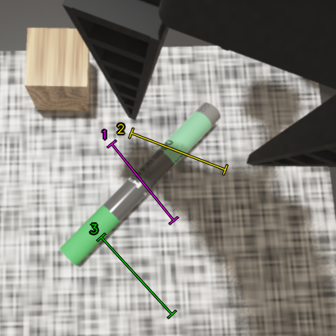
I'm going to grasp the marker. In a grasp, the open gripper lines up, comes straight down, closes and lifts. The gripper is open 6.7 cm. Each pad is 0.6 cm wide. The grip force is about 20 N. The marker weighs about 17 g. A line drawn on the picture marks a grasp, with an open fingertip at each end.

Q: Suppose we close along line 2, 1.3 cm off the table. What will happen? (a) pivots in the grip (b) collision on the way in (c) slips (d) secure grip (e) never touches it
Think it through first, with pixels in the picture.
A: Open fingertips: [131, 133] and [225, 169]
Way in: clear.
The fingers overlap it by 0.3 cm from their tips.
They meet a corner or a slope.
That's too steep for friction to hold.
Answer: c
